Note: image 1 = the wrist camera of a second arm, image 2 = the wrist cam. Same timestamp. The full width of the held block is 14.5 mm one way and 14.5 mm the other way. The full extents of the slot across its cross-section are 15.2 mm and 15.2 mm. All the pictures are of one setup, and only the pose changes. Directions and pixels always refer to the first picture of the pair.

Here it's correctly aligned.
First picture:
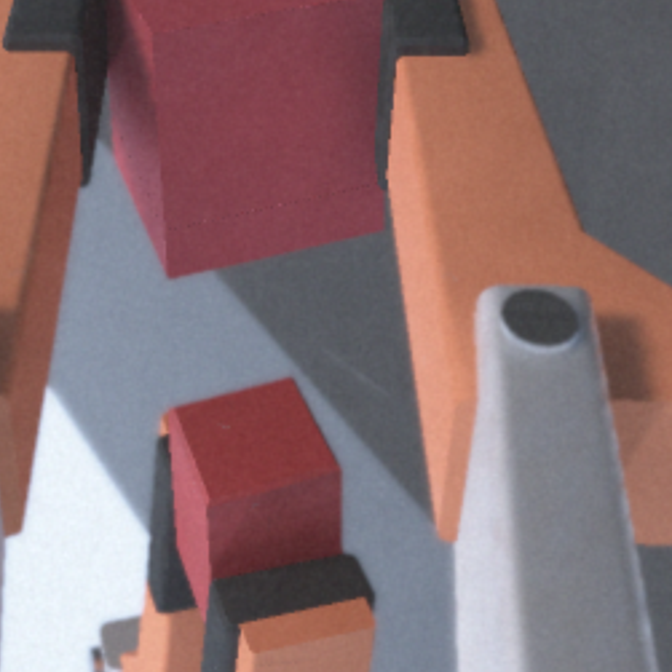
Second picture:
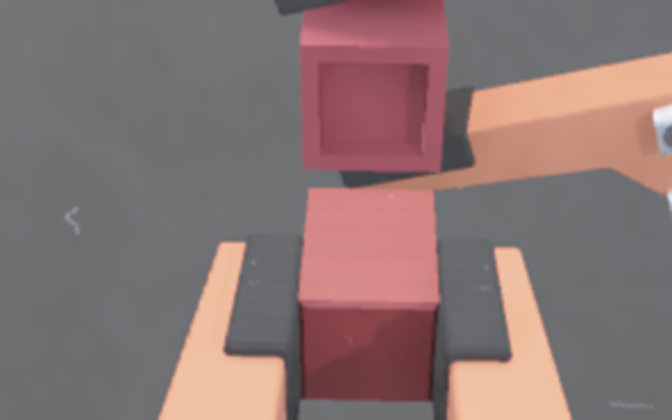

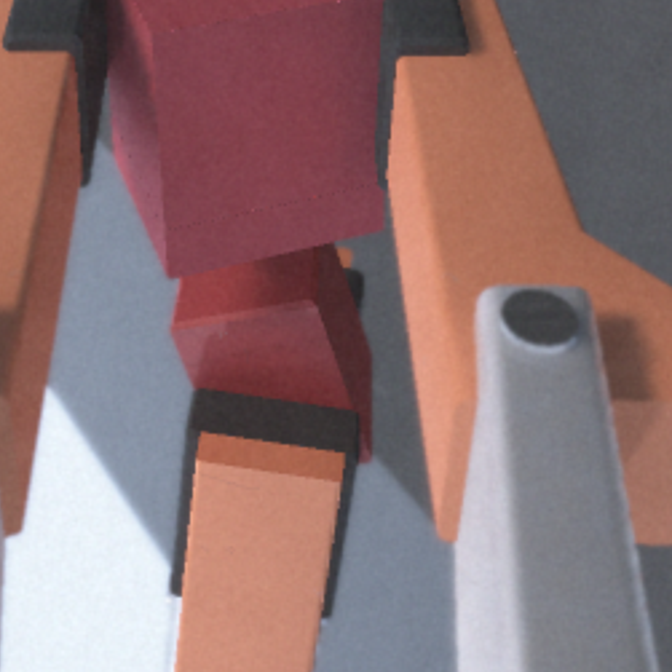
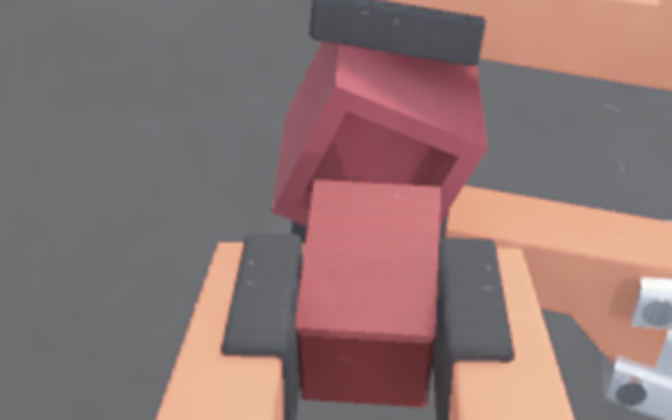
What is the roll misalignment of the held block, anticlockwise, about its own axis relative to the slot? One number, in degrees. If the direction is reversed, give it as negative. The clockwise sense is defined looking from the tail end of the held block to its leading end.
24
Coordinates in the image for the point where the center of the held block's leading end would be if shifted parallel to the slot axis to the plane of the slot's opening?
(244, 193)
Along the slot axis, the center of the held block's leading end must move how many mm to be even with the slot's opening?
8.1 mm

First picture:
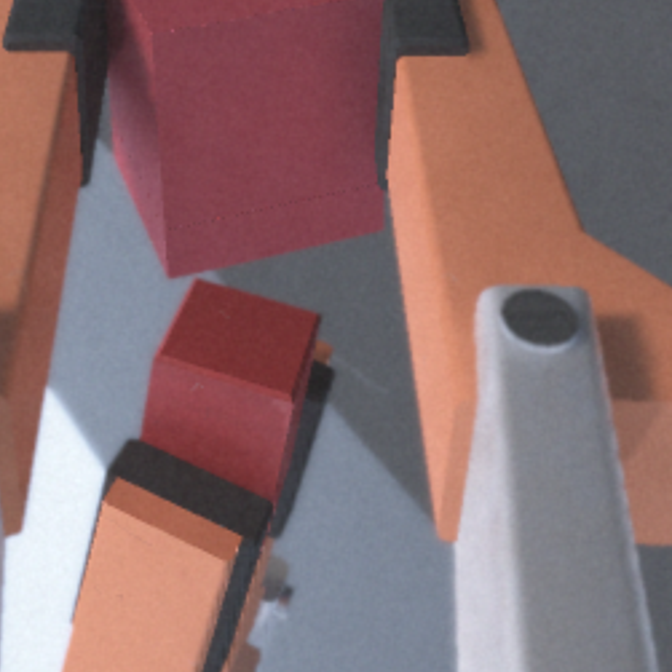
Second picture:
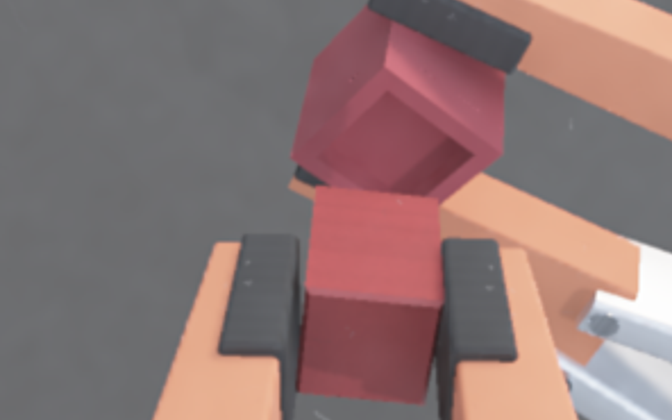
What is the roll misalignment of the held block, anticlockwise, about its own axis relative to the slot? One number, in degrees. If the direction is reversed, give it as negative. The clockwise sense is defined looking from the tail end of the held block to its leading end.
33
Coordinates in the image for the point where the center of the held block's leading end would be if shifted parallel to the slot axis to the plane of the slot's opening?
(235, 182)
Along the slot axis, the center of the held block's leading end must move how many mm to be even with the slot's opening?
18.2 mm
